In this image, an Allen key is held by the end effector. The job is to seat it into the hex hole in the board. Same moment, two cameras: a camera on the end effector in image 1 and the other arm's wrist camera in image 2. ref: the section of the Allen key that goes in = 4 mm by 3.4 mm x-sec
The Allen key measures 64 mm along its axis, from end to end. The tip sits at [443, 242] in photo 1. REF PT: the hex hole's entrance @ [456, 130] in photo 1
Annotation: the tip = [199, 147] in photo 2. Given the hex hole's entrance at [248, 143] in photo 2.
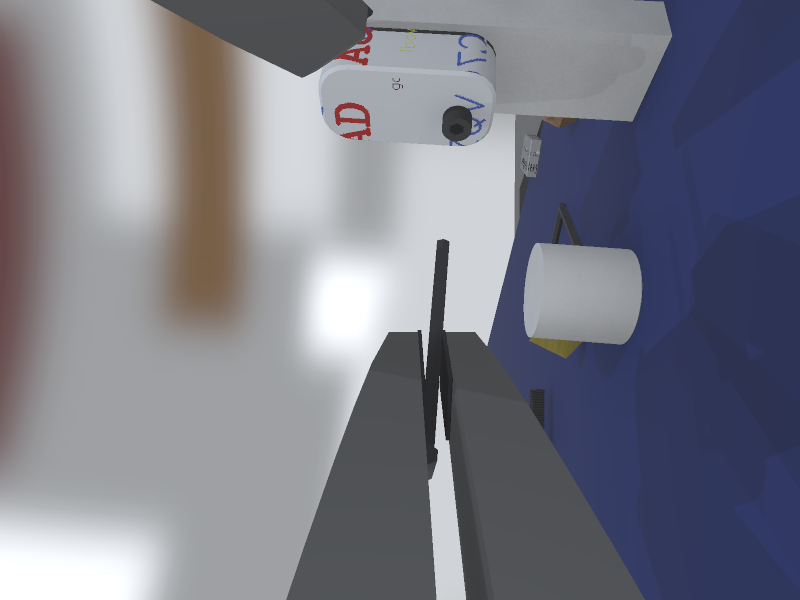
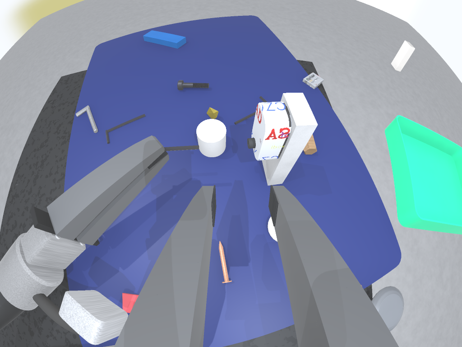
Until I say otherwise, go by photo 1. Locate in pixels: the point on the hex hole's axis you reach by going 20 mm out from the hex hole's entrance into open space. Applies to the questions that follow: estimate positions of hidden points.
[454, 177]
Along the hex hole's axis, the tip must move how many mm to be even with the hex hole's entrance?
44 mm
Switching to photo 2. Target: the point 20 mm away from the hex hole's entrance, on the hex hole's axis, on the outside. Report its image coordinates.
[226, 145]
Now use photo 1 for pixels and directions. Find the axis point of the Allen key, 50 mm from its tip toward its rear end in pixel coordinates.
[428, 421]
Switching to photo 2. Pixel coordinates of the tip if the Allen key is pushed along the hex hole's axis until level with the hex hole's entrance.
[248, 142]
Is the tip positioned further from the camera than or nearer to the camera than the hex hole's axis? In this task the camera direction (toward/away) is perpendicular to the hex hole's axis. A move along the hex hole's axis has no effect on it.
Nearer
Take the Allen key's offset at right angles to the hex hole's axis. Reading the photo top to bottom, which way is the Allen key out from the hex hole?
Toward the top
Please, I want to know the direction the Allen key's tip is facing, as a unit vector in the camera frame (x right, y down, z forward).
[1.00, -0.05, 0.08]
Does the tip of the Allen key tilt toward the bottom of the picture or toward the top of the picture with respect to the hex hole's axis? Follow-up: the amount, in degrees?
Down, 4 deg
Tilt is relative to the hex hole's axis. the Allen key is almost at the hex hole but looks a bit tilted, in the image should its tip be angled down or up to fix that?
its tip should be angled up.
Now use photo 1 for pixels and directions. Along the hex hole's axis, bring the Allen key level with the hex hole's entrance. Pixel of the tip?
[450, 130]
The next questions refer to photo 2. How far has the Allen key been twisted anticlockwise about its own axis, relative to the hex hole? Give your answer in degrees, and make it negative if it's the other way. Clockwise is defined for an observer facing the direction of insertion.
0
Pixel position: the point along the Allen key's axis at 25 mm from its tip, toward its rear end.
[170, 148]
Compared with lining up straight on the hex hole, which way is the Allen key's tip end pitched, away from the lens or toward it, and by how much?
Toward the lens, 2°
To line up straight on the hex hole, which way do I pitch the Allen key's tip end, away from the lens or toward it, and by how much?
Away from the lens, 2°
